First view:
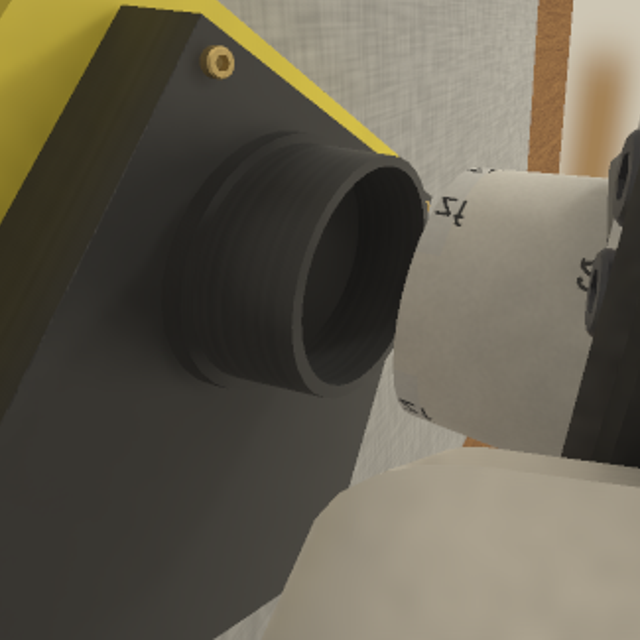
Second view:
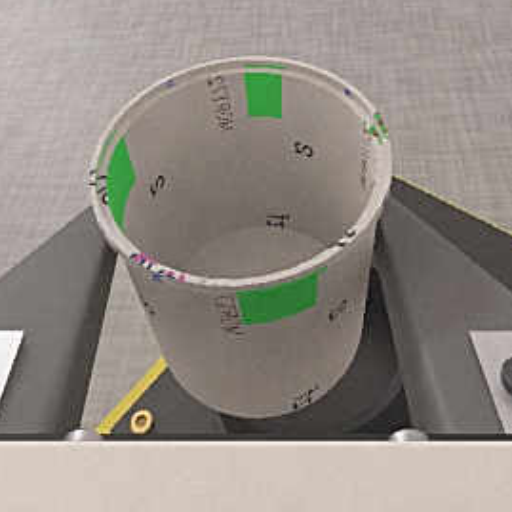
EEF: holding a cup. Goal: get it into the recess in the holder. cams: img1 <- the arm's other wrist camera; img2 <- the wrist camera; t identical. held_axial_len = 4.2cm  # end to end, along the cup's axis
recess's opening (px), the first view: (374, 271)
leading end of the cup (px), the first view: (454, 285)
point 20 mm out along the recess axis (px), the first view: (470, 289)
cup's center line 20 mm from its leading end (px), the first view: (570, 310)
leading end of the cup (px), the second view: (259, 310)
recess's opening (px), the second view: (307, 324)
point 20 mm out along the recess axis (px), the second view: (299, 265)
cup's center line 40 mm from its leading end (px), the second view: (240, 161)
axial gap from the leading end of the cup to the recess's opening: 21 mm
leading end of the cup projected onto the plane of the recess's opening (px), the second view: (271, 374)
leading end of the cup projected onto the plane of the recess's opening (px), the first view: (338, 263)
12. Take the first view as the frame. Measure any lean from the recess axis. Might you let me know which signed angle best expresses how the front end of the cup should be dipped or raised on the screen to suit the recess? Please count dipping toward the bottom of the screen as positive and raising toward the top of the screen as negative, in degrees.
+1.6°
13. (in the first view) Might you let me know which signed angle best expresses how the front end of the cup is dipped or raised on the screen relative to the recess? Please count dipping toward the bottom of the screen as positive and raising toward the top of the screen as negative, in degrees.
-1.6°
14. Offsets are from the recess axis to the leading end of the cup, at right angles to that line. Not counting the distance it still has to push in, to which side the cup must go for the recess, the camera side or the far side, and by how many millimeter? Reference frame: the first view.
To the far side, 13 mm.
